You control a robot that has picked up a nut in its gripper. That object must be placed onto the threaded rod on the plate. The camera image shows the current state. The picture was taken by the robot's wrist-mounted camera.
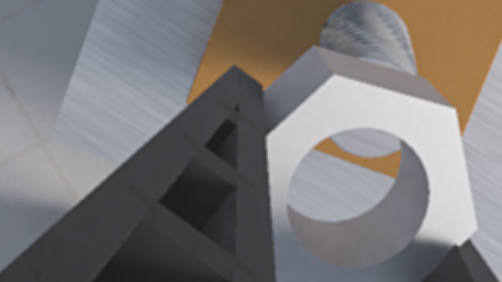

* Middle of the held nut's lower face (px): [336, 157]
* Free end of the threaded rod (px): [371, 108]
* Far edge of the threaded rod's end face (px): [374, 155]
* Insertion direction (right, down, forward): [0.00, -0.17, 0.99]
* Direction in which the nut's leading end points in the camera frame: [-0.18, -0.14, 0.97]
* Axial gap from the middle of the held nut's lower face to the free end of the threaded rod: 25.5 mm
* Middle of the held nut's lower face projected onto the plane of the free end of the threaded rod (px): [334, 93]
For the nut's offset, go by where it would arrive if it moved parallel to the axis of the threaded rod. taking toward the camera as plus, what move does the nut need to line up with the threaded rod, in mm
-2.6 mm
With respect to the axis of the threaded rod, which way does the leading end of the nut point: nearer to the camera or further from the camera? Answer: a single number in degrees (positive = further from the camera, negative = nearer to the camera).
1
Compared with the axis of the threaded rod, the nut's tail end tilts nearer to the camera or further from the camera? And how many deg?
1° nearer
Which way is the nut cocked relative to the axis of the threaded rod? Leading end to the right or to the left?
Left
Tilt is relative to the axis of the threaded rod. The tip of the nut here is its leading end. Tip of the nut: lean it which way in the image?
Right
